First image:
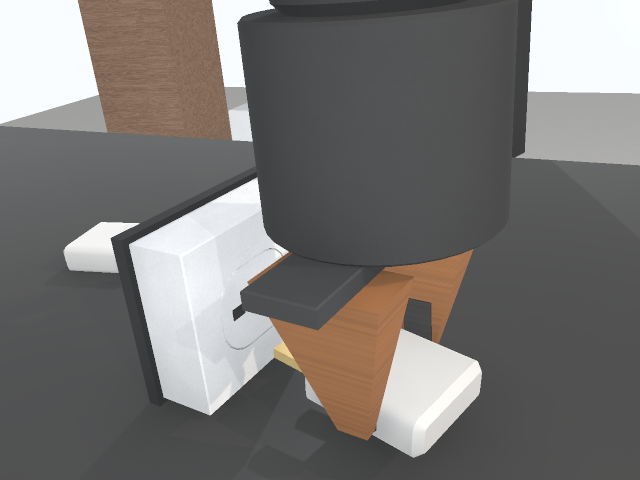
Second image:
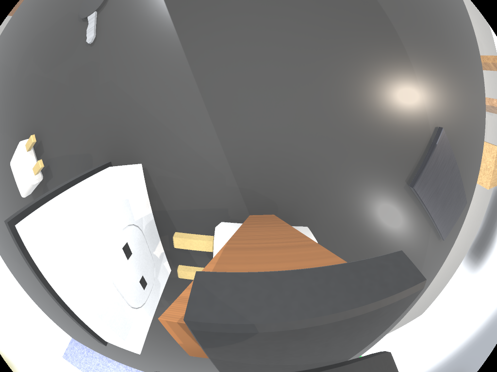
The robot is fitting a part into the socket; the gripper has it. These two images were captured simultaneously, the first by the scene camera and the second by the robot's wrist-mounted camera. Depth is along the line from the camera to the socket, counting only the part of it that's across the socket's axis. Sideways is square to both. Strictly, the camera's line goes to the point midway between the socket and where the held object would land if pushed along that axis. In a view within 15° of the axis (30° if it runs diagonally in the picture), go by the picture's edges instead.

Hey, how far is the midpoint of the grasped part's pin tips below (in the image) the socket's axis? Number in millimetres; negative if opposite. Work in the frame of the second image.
-8.2

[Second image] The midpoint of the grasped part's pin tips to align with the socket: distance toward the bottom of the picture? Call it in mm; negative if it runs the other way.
8.2
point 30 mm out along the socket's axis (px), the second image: (193, 275)

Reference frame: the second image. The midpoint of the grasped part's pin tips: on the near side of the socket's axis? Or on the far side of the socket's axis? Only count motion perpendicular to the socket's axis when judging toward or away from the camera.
far side

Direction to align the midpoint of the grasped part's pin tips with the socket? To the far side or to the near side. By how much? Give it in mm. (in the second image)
near side, 7.9 mm
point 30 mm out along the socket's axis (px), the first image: (323, 314)
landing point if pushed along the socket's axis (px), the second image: (144, 253)
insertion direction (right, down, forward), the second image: [-1.00, 0.02, 0.01]
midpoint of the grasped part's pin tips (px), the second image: (176, 256)

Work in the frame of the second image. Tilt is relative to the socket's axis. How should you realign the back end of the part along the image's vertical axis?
Tilt it up

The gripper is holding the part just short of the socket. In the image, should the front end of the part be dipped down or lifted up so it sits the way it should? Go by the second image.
down
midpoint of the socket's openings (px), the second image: (135, 268)

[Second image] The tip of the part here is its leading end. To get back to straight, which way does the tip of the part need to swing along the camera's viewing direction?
Away from the camera

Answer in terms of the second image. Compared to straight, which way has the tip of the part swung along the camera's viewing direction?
Toward the camera
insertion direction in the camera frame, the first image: [-0.85, -0.15, 0.51]
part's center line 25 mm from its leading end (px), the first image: (351, 360)
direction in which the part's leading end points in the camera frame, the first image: [-0.76, -0.28, 0.59]
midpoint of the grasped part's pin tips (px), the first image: (298, 334)
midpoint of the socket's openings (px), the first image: (256, 298)
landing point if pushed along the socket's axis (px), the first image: (260, 323)
